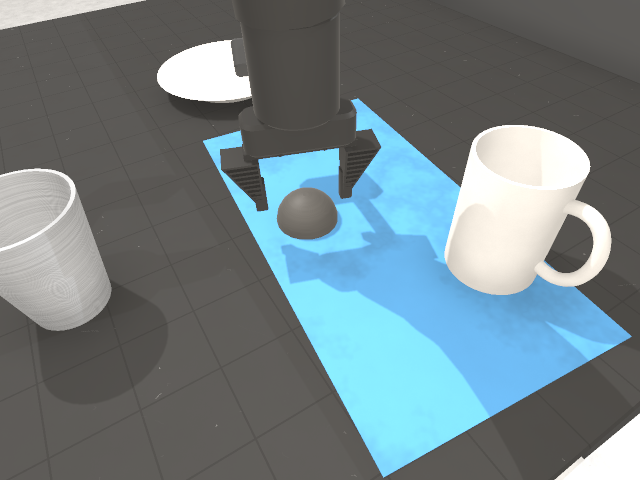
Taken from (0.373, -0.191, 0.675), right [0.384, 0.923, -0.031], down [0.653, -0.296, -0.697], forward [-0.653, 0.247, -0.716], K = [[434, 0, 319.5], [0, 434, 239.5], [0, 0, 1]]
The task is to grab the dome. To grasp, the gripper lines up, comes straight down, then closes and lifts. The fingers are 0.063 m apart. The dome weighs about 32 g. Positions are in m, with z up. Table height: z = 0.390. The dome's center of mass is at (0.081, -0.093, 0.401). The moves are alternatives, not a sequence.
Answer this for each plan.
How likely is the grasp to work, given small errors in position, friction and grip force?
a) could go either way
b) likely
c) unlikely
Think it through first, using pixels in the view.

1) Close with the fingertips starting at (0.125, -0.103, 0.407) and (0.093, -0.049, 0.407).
Open fingertips: (314, 239) and (354, 199)
Their height above the table: 0.017 m
Way in: clear.
Between the pads: nothing. They close 0.005 m to the side of it.
Answer: c

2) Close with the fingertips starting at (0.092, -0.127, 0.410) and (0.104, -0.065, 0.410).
Open fingertips: (275, 219) and (343, 209)
Their height above the table: 0.020 m
Way in: clear.
The fingers overlap it by 0.006 m from their tips.
They meet a corner or a slope.
That's too steep for friction to hold.
Answer: c
